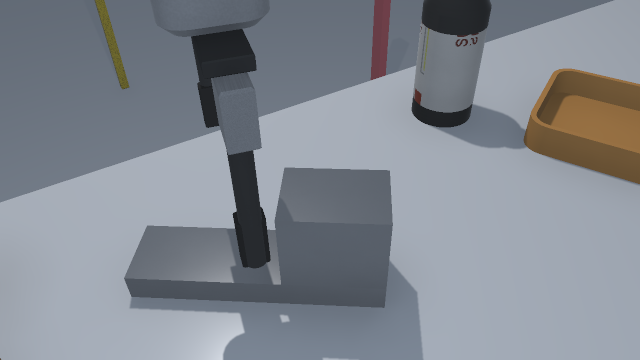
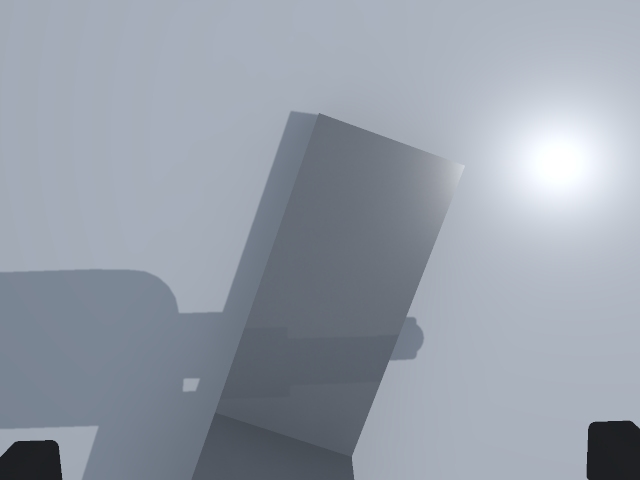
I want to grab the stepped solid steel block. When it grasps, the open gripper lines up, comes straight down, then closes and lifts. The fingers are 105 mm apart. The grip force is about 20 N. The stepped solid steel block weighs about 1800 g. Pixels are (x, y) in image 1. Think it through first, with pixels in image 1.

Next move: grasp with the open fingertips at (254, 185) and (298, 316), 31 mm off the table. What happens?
Way in: clear.
The fingers overlap it by 37 mm from their tips.
They meet a corner or a slope.
That's too steep for friction to hold.
Answer: It slips out as the fingers close.
